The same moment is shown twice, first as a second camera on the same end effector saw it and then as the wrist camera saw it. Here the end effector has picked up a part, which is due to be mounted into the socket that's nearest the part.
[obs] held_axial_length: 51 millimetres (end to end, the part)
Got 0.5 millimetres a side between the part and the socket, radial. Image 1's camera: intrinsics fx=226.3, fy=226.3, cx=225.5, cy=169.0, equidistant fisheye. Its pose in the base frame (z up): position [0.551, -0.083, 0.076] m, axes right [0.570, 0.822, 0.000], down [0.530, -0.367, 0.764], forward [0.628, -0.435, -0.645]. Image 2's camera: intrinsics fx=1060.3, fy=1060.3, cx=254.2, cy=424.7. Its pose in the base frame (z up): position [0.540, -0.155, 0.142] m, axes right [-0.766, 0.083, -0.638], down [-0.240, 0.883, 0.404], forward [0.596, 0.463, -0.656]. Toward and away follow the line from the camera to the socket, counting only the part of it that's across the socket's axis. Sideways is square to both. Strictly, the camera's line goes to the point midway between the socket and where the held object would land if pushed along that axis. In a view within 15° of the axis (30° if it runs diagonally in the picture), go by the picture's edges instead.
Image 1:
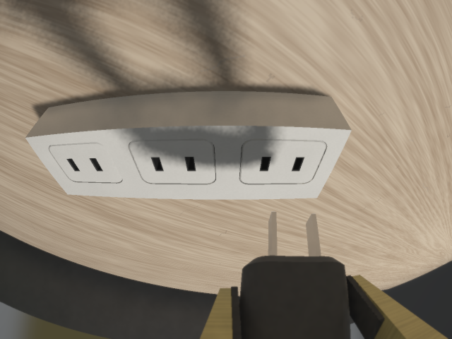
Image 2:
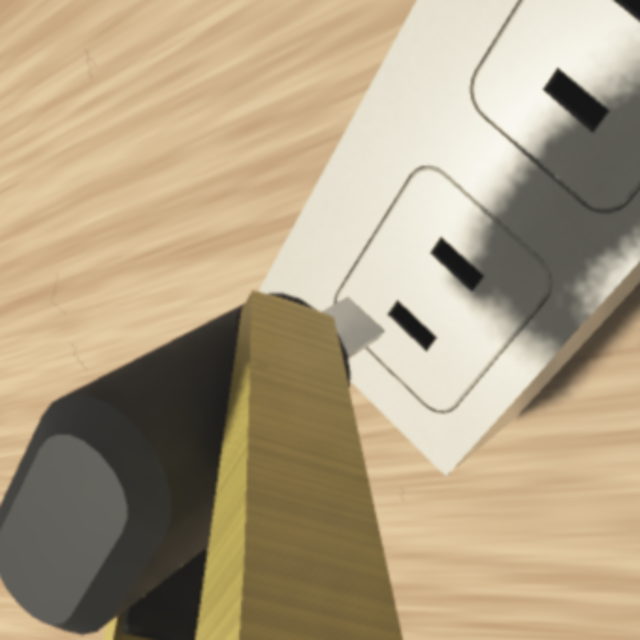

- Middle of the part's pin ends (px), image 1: [291, 217]
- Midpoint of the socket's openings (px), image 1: [281, 164]
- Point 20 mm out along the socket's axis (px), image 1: [290, 211]
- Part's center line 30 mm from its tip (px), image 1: [295, 313]
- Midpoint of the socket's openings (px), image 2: [433, 296]
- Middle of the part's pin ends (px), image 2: [340, 351]
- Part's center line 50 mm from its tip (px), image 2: [64, 529]
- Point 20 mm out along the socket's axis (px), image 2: [350, 346]
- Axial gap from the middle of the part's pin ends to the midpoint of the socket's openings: 22 mm
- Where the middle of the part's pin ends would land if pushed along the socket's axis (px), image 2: [432, 294]
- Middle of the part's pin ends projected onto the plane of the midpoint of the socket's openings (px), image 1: [281, 164]
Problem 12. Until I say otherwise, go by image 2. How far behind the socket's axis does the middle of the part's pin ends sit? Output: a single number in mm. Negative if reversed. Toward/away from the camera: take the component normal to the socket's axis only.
0
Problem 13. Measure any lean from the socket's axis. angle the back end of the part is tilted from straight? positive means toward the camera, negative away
+6°
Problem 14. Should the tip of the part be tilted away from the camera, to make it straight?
No
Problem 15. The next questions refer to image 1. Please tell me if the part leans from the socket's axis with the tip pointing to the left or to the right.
Right
